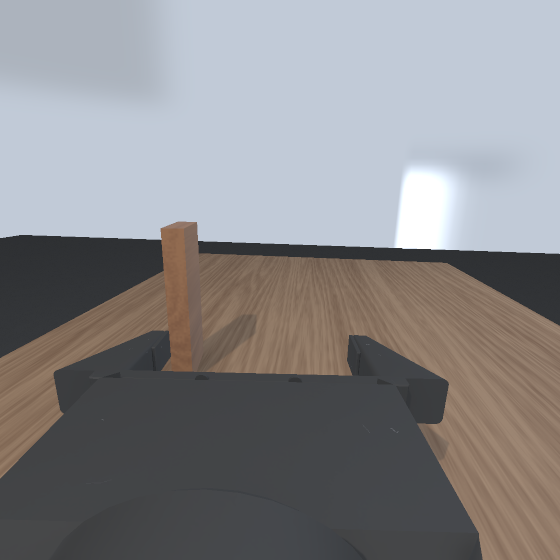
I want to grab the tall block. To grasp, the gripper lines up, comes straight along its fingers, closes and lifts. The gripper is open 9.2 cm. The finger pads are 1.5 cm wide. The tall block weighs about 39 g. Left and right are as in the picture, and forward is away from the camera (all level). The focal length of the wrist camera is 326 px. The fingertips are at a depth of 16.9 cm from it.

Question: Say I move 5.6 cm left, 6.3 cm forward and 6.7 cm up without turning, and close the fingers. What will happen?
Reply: The fingers miss it, and close on air.
